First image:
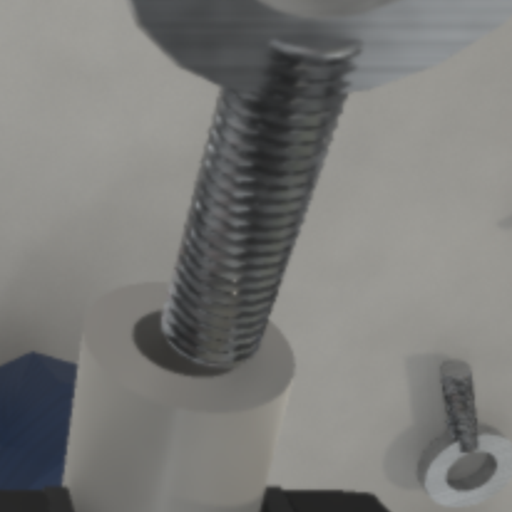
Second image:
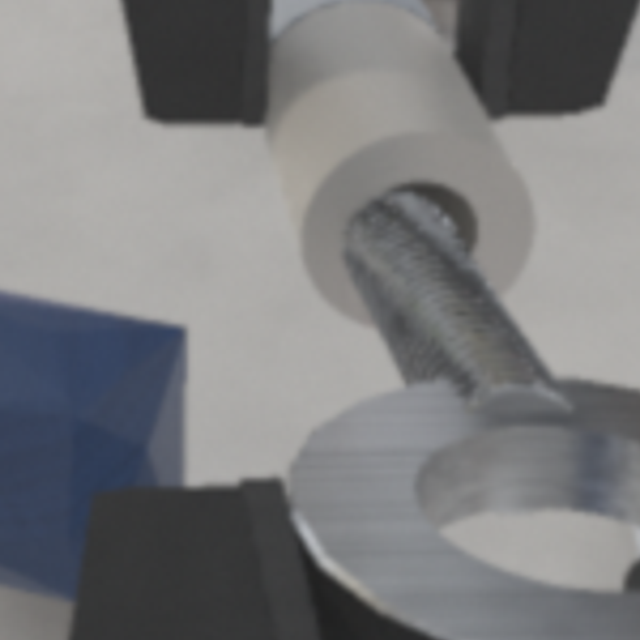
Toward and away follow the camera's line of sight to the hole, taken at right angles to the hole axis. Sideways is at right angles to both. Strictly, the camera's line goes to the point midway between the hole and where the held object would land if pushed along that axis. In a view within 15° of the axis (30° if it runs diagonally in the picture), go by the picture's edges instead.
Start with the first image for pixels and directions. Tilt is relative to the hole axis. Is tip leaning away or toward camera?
away

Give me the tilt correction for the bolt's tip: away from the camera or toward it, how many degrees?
Toward the camera, 8.8°

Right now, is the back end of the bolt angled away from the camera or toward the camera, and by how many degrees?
Toward the camera, 8.8 degrees

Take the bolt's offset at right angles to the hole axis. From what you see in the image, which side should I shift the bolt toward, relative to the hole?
The left

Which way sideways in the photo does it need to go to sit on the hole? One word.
left

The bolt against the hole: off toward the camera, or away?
away

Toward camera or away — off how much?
1 mm away from the camera.

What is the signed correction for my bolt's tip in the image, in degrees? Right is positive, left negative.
3.5°
